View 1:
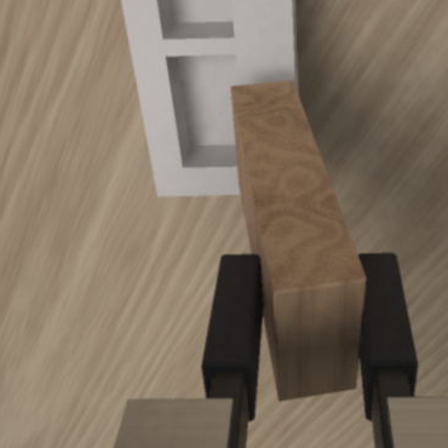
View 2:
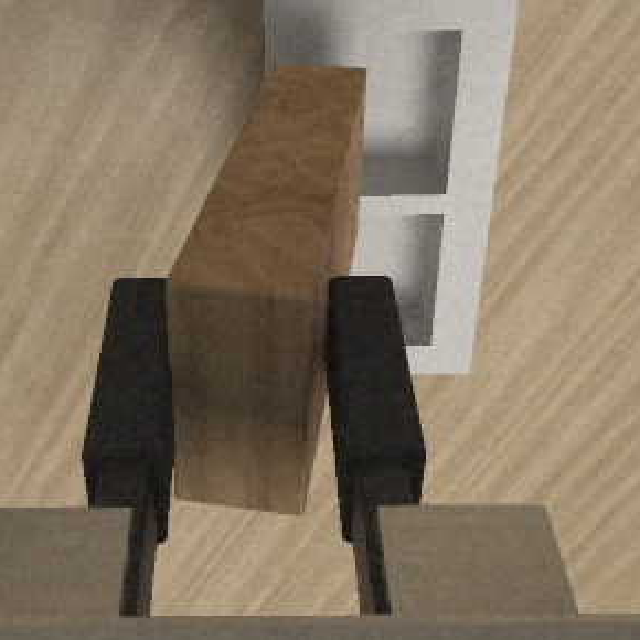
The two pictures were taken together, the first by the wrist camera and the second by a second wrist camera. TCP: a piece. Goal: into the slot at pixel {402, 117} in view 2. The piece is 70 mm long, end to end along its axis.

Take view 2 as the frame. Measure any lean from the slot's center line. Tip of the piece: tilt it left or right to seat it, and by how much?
Left by 9.2°
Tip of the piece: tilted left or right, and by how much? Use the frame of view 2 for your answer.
Right by 9.2°
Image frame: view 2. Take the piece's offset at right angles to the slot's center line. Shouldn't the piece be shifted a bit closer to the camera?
No
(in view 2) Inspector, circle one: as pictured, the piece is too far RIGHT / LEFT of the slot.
Left
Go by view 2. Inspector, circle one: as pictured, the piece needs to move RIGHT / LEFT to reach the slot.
Right
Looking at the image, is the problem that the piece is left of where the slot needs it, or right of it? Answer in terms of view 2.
It's left of it.
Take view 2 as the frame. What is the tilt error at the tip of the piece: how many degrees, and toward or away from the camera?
8.1° away from the camera
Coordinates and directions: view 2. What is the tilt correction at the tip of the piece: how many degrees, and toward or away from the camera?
8.1° toward the camera
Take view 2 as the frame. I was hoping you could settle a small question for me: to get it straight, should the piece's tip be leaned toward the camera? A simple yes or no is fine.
Yes
